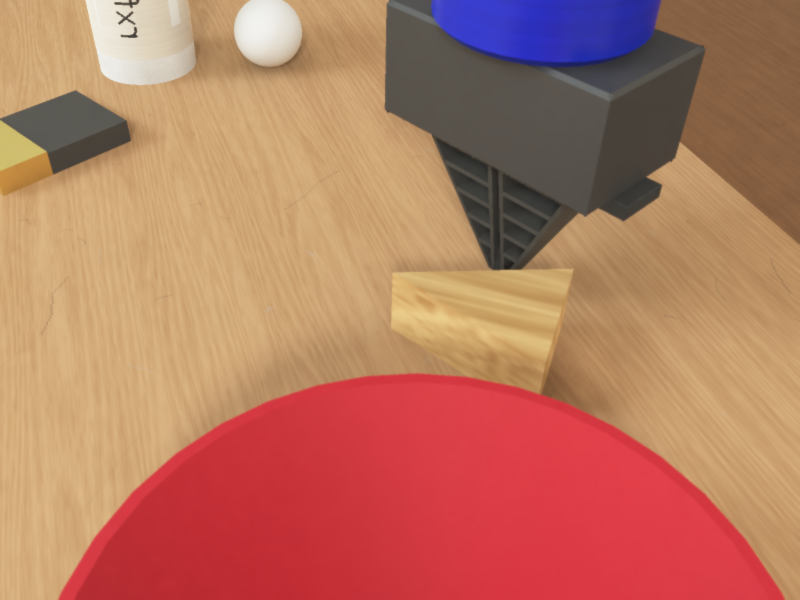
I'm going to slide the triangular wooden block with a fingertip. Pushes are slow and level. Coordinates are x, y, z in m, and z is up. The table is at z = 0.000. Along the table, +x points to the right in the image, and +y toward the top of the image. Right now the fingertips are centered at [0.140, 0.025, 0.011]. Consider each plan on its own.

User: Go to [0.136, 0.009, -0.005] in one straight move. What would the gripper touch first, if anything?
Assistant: The triangular wooden block

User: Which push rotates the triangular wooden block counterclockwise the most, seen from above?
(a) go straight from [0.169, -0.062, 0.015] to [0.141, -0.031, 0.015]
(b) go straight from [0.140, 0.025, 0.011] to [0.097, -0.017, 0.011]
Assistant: (b)

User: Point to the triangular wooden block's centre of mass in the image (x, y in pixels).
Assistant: [498, 327]

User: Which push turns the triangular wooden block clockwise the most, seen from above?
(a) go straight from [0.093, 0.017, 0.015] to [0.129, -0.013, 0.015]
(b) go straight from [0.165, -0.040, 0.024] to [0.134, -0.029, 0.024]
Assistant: (b)

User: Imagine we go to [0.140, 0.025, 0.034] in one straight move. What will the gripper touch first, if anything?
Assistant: Nothing

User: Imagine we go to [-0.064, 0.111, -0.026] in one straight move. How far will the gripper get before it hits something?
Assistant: About 0.067 m
